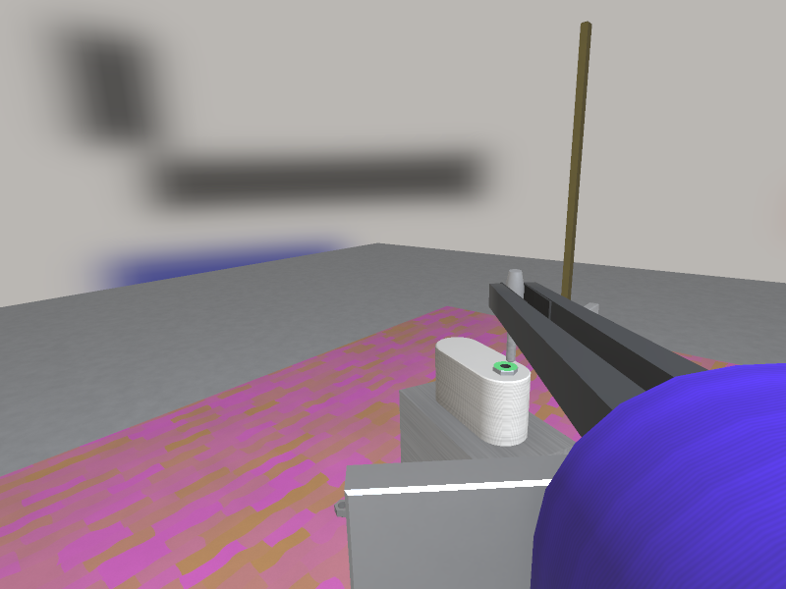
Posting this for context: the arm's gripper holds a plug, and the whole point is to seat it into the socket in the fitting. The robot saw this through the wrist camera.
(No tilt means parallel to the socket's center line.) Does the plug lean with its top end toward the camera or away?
toward
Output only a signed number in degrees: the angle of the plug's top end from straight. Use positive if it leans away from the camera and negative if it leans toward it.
-5
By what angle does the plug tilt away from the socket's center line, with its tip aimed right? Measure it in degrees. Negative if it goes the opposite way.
-1
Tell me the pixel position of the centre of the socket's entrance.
(505, 366)
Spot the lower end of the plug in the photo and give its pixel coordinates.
(510, 360)
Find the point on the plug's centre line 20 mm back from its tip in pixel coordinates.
(512, 318)
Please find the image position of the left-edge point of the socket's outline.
(500, 365)
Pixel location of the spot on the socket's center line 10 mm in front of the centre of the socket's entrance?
(506, 344)
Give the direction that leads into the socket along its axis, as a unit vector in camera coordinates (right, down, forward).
[0.03, 0.97, 0.25]
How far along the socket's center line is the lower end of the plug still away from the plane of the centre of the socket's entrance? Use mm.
2.5 mm
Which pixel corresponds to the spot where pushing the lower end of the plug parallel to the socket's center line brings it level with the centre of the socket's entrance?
(510, 366)
